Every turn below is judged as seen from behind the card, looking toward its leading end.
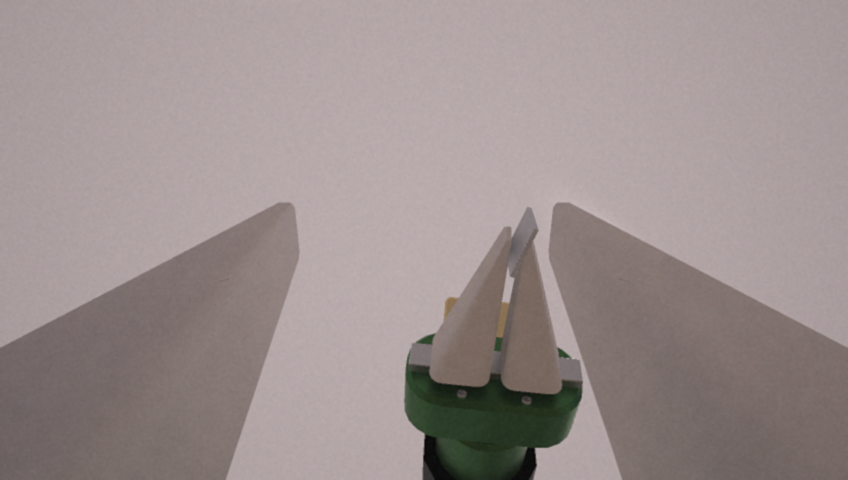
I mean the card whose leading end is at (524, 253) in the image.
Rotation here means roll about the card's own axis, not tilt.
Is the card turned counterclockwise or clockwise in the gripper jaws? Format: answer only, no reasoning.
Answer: counterclockwise
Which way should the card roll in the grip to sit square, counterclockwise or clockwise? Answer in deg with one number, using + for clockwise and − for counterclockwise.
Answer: 18.4
